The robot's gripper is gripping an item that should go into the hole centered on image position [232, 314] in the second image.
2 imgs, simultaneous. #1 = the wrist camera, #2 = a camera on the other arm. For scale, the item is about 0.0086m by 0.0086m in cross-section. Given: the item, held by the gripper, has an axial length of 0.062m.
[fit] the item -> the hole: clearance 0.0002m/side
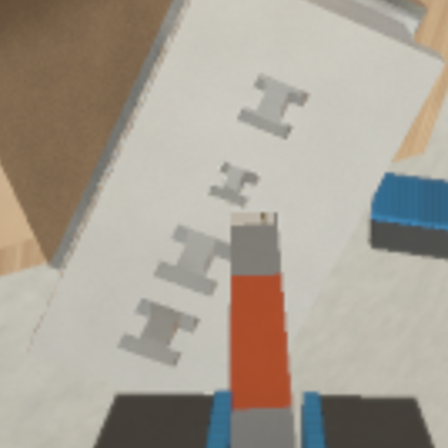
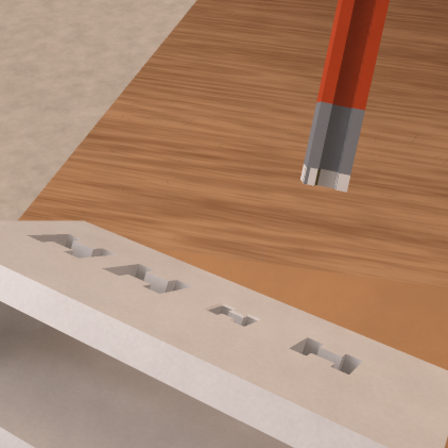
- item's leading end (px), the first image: (253, 231)
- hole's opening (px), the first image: (233, 185)
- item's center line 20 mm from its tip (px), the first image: (256, 313)
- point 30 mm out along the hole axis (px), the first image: (228, 266)
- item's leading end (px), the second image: (322, 185)
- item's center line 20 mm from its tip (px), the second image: (344, 86)
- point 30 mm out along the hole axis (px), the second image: (274, 180)
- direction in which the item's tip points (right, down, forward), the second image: [-0.19, 0.97, 0.16]
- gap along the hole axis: 32 mm
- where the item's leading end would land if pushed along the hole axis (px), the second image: (274, 333)
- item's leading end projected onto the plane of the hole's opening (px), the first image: (254, 149)
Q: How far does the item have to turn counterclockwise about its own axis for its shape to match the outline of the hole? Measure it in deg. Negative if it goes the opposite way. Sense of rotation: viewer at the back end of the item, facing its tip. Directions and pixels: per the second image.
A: -23
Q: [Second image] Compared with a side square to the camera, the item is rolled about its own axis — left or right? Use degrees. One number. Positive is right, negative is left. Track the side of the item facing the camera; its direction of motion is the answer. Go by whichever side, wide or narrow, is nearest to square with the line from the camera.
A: 7
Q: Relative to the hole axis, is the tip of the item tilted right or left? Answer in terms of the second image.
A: right
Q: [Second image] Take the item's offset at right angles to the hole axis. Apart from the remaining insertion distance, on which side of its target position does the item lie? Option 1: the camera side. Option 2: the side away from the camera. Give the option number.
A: 1
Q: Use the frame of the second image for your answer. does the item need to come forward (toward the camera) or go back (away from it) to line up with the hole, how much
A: back, 4 mm
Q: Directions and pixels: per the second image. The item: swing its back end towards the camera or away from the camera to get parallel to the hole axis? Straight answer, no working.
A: away
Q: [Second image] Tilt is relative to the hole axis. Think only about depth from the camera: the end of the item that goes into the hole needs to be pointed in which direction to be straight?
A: Toward the camera
